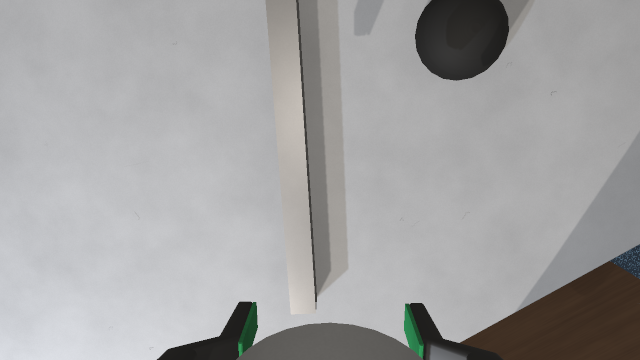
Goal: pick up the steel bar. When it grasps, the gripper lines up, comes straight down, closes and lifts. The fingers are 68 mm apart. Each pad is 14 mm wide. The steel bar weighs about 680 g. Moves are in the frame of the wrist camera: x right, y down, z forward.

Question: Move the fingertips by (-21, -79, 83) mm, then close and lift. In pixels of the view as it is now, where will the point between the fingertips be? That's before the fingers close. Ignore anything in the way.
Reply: (297, 156)

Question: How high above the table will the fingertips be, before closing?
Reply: 12 mm

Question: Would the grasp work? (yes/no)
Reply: yes

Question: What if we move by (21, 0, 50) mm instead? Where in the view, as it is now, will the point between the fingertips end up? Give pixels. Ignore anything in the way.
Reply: (363, 285)

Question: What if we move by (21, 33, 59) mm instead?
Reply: (361, 334)

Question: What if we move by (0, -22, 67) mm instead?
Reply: (327, 244)

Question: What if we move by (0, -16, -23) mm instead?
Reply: (332, 295)

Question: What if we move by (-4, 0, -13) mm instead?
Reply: (321, 326)

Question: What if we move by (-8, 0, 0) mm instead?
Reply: (313, 315)

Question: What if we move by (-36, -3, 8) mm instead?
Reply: (255, 303)
